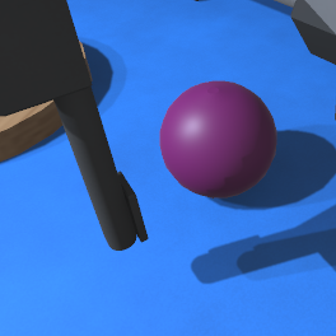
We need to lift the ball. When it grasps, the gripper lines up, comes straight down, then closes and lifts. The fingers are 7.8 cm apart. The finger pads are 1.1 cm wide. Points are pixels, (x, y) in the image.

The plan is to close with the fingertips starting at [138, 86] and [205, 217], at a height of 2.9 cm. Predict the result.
It slips out as the fingers close.
